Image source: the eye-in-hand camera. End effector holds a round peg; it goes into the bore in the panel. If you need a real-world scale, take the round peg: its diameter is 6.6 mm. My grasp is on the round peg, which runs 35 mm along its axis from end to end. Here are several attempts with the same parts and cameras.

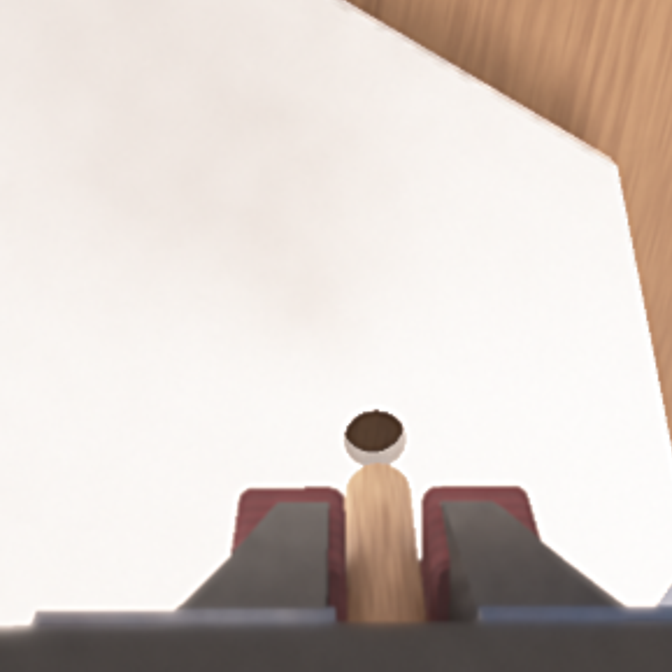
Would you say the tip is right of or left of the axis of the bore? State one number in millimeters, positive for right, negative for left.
-0.4
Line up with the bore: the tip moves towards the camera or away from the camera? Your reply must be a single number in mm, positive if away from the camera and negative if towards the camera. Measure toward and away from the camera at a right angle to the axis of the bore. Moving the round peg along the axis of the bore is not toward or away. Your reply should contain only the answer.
2.4
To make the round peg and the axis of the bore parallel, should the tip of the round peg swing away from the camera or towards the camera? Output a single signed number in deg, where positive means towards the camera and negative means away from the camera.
3
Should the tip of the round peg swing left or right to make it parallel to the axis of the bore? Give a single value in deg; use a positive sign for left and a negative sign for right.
1
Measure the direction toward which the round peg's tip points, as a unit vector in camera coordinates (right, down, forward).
[0.01, -0.41, 0.91]
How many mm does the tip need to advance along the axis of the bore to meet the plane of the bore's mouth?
19.5 mm

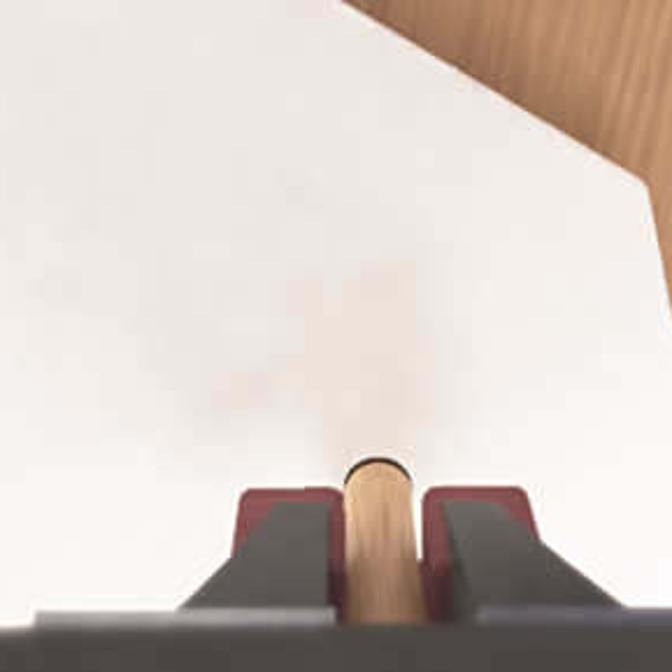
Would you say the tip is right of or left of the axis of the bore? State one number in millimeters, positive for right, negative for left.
0.0
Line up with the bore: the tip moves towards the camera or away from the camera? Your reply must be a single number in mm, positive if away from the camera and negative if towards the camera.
0.0
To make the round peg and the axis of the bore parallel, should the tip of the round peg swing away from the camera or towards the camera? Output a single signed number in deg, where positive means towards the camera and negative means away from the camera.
0
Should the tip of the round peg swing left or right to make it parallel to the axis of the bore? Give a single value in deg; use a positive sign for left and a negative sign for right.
0
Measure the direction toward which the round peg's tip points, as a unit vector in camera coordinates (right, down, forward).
[0.01, -0.41, 0.91]
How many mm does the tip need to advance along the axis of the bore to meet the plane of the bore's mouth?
1.3 mm

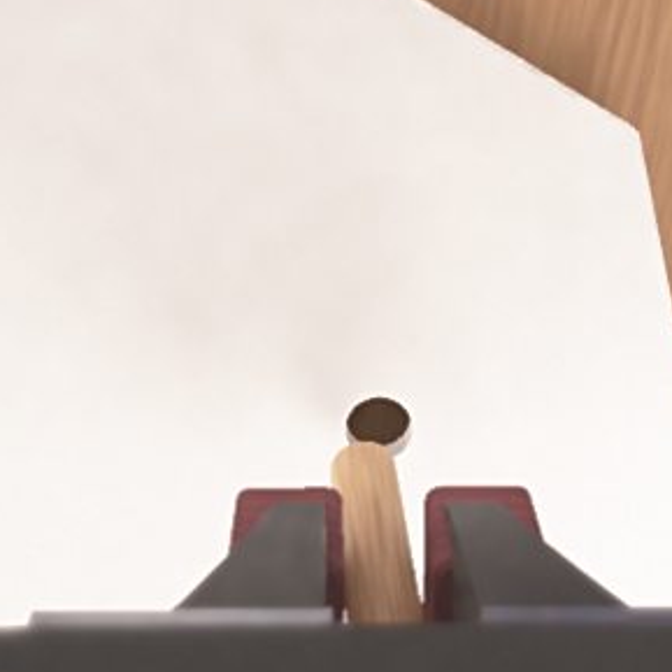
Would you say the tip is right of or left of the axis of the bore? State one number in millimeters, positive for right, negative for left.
-1.8
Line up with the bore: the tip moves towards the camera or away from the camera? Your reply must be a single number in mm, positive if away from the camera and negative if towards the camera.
-1.1
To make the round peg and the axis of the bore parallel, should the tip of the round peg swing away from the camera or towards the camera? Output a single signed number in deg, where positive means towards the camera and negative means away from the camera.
-9
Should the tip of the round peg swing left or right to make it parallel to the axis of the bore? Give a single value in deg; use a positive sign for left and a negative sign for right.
-3
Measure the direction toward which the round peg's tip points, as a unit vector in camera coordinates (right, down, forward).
[-0.05, -0.53, 0.84]
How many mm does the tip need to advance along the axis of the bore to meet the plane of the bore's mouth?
8.8 mm

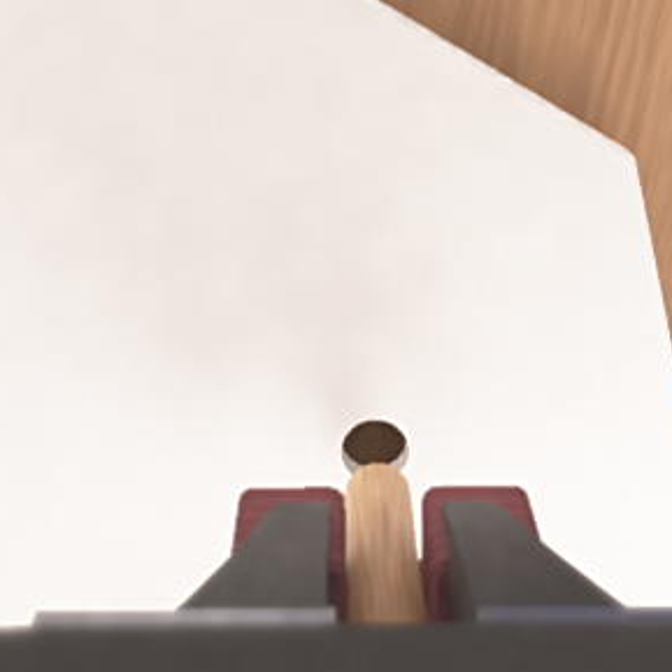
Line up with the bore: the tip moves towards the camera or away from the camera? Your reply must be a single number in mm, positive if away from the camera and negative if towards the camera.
-1.6
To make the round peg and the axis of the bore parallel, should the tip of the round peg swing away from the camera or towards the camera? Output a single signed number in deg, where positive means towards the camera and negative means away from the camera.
0
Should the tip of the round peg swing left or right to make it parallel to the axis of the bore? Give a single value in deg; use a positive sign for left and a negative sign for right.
0
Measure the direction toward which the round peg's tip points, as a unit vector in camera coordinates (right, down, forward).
[0.00, -0.40, 0.91]
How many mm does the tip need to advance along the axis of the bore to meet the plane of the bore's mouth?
7.8 mm

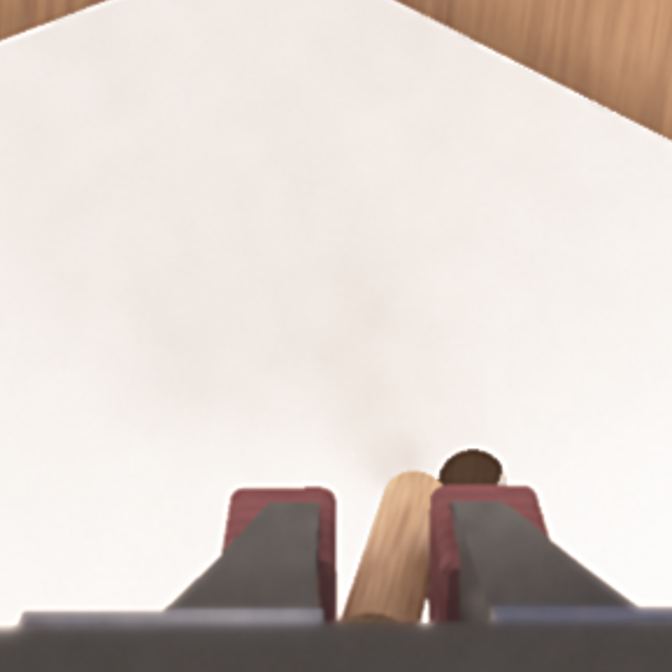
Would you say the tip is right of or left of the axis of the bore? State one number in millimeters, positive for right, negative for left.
-6.0
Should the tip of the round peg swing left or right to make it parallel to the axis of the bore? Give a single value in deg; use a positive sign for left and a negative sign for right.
8
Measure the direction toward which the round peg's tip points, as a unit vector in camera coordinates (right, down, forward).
[0.15, -0.36, 0.92]
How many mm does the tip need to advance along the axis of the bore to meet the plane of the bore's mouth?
4.8 mm

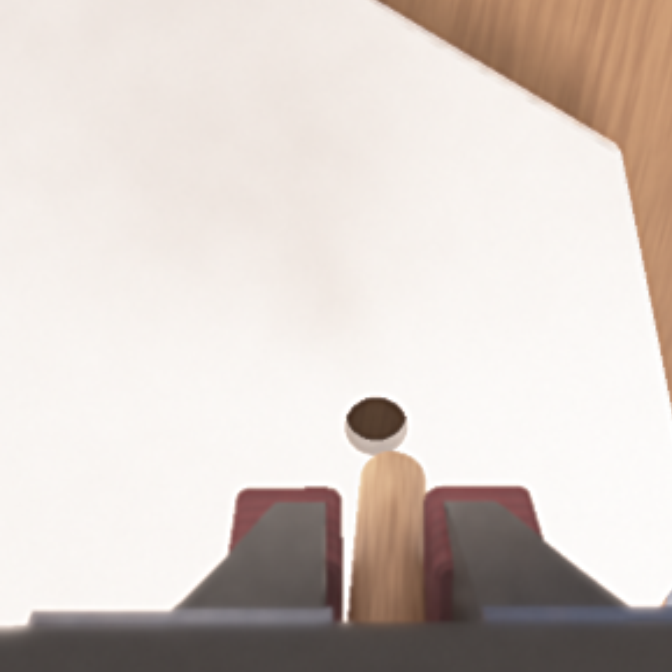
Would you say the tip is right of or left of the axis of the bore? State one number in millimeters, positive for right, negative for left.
1.7
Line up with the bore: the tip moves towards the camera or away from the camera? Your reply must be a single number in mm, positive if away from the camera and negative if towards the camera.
1.7
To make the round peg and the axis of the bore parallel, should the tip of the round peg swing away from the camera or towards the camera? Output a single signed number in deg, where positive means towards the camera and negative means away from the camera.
-3
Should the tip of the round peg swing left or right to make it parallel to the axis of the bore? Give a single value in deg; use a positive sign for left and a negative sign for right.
2
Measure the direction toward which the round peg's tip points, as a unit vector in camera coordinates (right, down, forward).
[0.06, -0.48, 0.88]
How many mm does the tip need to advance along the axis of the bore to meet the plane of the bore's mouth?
19.0 mm

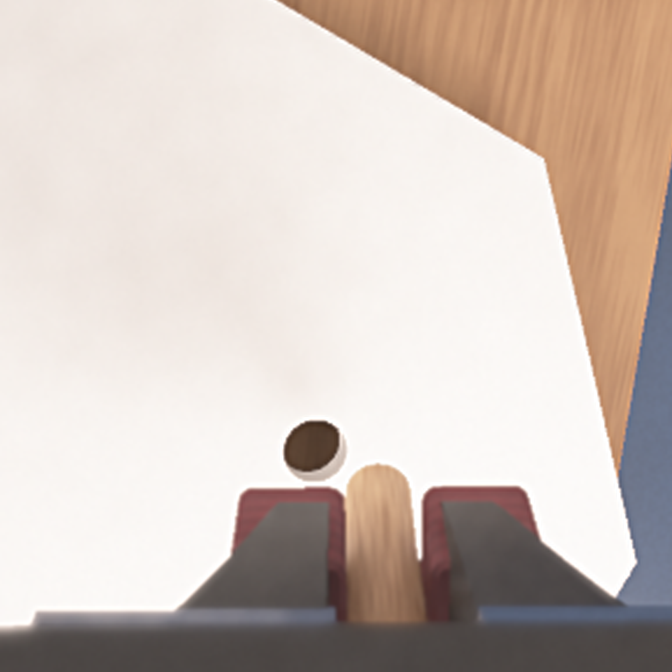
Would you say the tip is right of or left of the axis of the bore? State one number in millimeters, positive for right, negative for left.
3.8
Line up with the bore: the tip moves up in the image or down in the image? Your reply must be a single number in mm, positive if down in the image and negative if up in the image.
-0.9
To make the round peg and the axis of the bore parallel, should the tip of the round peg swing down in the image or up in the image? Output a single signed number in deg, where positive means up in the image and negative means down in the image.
-6
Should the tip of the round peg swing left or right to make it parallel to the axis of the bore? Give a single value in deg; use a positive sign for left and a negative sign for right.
10
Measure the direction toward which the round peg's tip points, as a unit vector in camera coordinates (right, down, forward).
[0.01, -0.41, 0.91]
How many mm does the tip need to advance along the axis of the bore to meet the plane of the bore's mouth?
14.5 mm

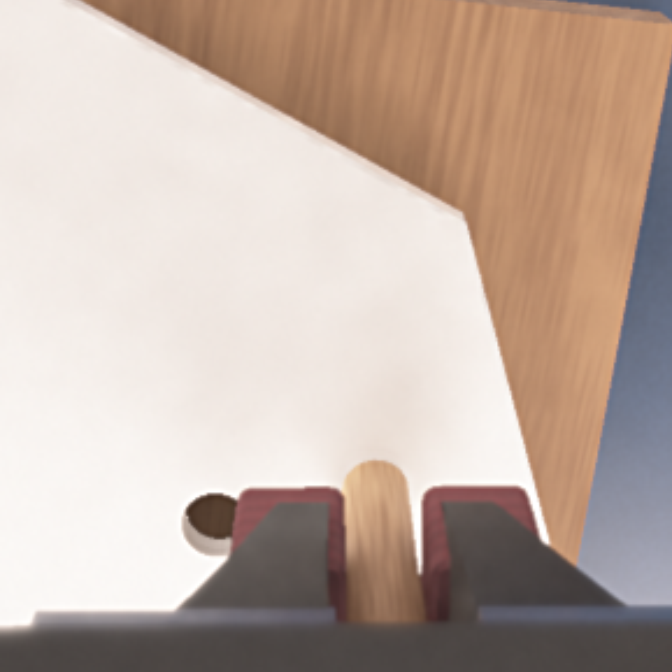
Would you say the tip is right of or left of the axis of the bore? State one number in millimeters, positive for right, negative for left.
15.5
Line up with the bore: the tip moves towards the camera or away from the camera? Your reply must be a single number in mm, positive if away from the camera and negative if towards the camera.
4.8
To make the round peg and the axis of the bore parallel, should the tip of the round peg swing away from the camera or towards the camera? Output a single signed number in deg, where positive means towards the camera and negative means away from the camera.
-1
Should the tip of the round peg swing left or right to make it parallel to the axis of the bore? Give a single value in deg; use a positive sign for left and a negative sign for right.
-1
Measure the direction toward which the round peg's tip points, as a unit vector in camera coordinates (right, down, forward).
[0.00, -0.43, 0.90]
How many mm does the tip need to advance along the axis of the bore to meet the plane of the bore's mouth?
0.2 mm
